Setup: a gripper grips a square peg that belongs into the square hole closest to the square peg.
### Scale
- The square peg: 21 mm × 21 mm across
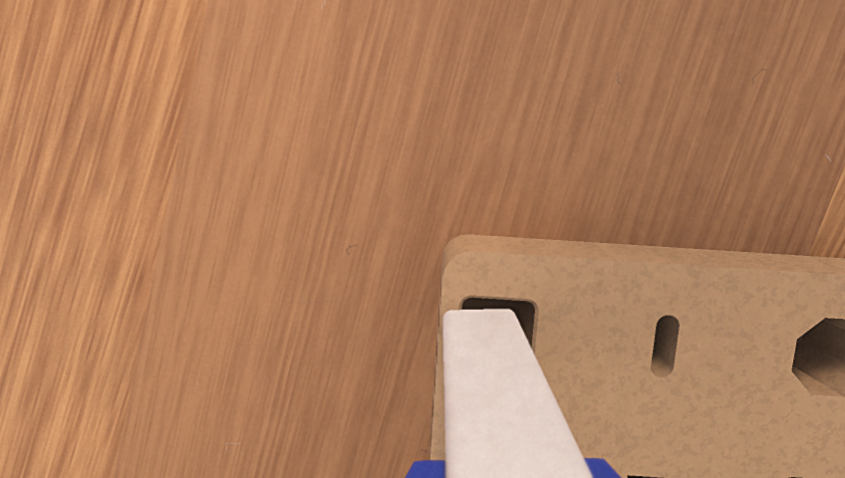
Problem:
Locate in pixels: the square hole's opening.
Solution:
[496, 335]
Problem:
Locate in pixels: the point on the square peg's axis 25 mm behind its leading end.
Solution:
[487, 381]
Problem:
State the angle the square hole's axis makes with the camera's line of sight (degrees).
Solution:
20.4
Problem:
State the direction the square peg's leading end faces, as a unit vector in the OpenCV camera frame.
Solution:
[0.02, -0.15, 0.99]
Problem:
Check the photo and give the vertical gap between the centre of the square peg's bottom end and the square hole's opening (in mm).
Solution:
1
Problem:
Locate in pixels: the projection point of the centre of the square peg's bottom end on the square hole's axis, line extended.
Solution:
[496, 336]
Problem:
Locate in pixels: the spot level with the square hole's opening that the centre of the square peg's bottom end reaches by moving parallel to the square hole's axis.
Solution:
[479, 343]
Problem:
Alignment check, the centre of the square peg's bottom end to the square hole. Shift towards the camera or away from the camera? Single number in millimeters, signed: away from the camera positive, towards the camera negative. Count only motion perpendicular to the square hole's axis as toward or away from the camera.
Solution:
-1
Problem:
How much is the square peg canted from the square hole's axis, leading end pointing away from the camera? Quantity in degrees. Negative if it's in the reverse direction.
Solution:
-0.1
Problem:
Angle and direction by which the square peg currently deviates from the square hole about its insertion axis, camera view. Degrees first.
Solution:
5.1° counterclockwise
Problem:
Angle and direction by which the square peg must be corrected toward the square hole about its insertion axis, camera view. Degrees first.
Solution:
5.1° clockwise
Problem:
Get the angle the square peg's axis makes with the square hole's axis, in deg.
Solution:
0.1
